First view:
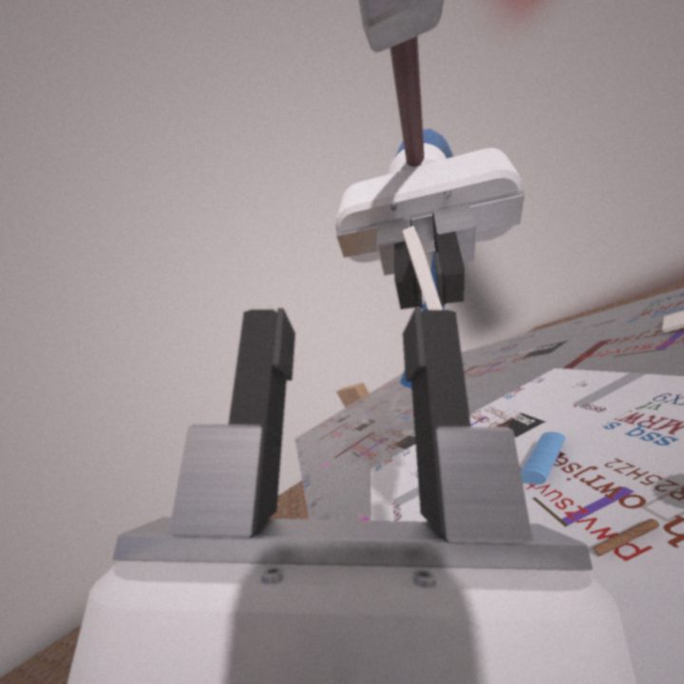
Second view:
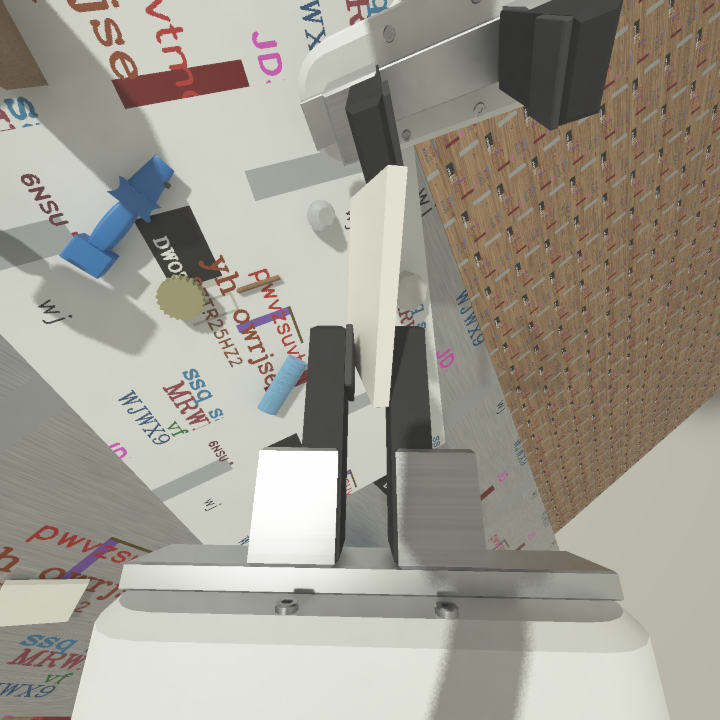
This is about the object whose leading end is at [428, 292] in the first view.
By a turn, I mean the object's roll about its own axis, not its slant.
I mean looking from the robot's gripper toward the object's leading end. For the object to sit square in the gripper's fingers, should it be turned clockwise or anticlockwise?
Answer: anticlockwise
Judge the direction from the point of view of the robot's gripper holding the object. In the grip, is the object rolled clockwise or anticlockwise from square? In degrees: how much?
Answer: clockwise, 12°
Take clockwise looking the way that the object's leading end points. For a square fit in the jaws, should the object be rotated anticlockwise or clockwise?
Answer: anticlockwise
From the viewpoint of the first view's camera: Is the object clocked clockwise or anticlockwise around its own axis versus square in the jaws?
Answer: anticlockwise
